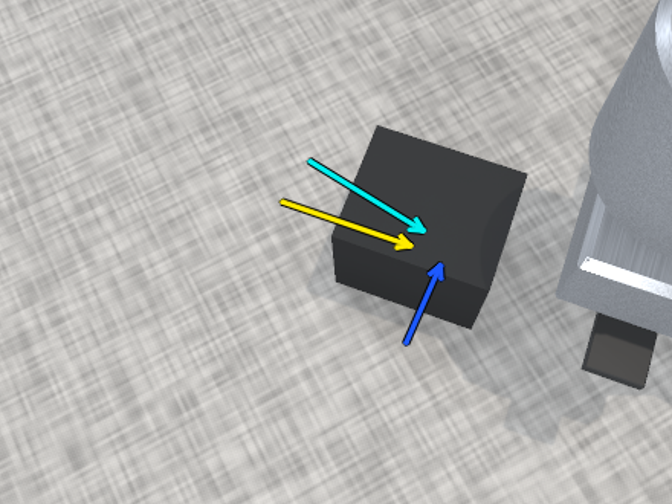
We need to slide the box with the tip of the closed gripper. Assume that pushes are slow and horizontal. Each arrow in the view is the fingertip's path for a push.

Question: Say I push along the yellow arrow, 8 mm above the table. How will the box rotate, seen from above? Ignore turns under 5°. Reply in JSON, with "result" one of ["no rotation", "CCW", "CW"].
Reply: {"result": "no rotation"}
